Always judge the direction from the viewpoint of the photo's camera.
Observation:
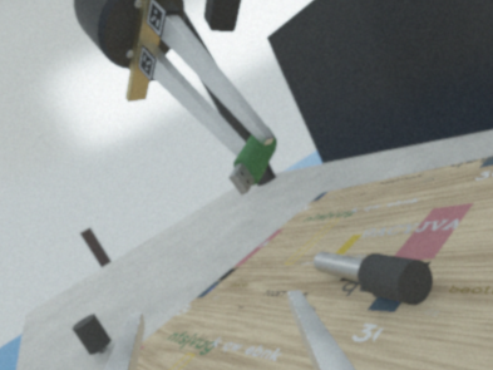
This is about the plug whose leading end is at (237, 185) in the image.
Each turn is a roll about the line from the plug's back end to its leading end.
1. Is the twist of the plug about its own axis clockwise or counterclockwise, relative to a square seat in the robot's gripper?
clockwise
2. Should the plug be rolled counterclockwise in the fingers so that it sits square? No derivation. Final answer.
yes
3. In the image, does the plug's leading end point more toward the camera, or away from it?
toward
